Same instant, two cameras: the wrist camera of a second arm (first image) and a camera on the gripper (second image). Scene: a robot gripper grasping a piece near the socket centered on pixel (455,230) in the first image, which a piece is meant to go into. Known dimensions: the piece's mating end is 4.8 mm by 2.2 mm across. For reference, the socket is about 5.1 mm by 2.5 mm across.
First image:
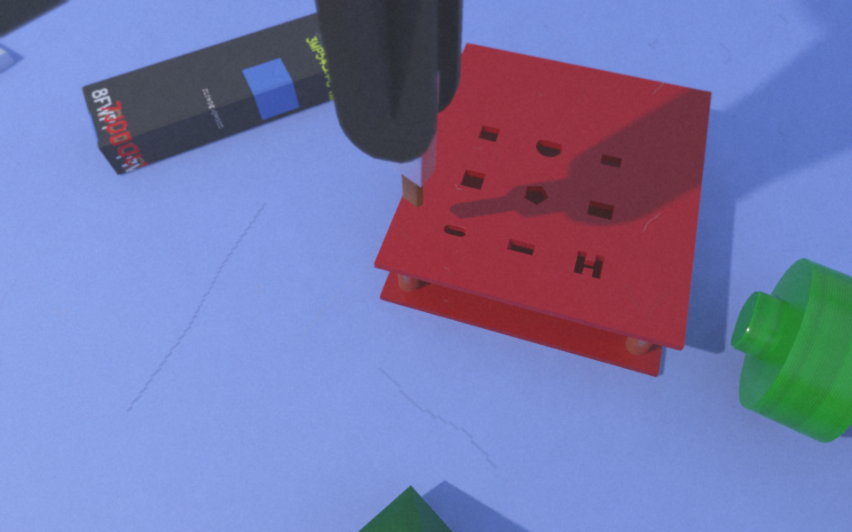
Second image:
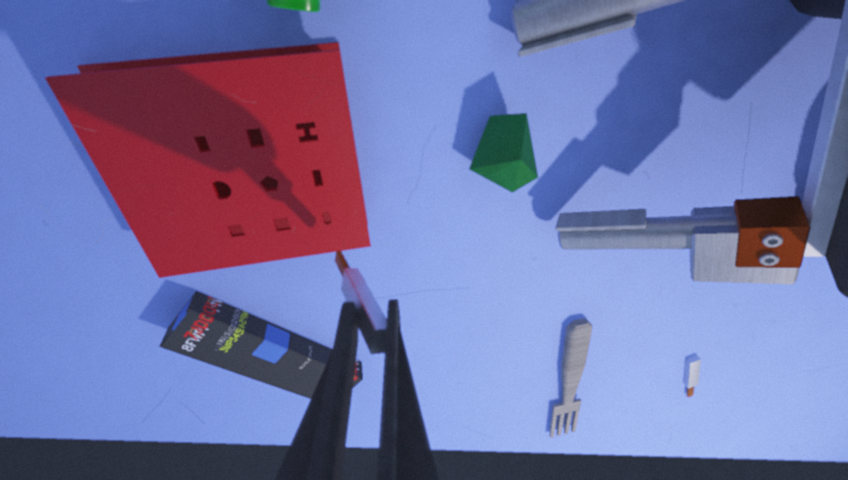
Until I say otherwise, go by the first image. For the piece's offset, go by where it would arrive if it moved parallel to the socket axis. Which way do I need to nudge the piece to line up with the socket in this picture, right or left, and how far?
Right, 9.0 mm

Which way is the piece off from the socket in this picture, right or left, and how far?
Left, 9.0 mm

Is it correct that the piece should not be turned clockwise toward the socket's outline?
Yes

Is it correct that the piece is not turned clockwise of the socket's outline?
No

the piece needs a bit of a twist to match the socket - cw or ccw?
ccw

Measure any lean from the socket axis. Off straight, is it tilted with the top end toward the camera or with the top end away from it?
Top toward

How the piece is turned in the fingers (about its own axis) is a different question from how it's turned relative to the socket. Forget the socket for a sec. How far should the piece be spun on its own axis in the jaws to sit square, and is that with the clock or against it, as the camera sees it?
17 degrees against the clock
